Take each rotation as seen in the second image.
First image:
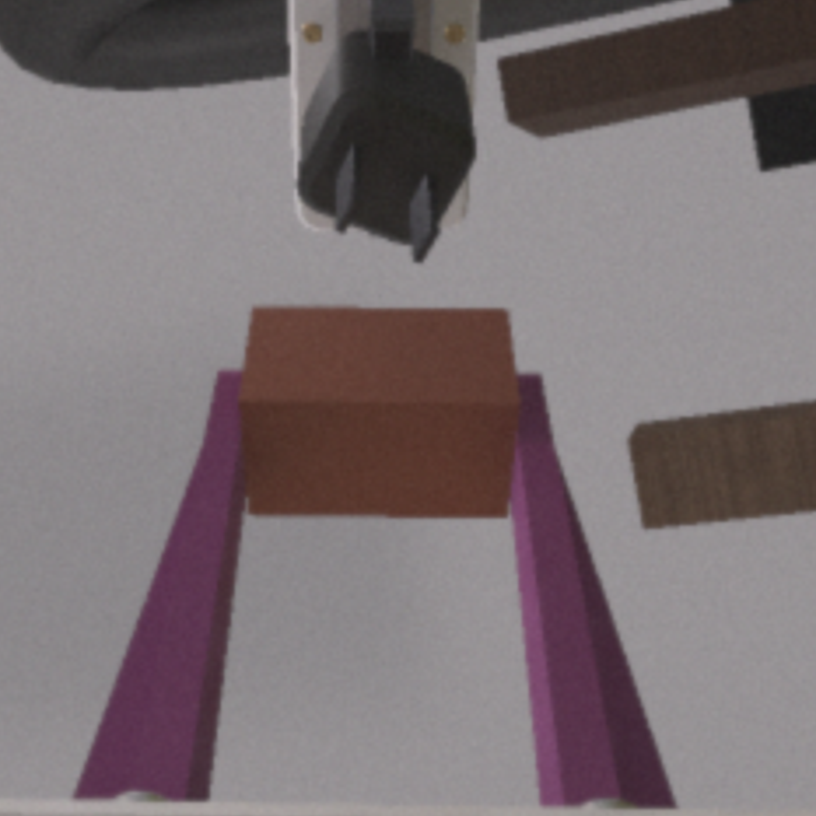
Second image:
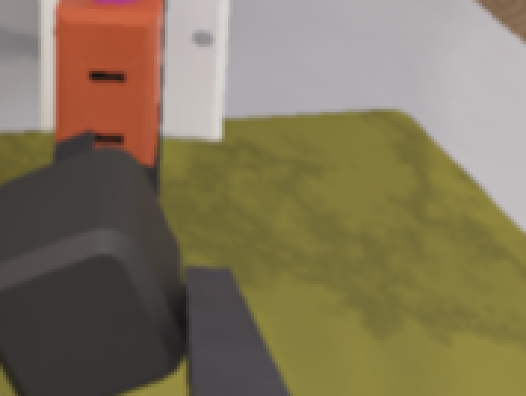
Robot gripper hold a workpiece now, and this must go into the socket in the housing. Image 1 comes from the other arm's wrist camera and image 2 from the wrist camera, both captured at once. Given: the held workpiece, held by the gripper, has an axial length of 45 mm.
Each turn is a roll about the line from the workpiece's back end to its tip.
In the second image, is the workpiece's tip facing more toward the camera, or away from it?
Away
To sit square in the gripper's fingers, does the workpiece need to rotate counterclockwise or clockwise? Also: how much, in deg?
24° clockwise
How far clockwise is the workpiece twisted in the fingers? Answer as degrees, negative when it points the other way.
-24
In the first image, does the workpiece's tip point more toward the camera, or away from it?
Toward
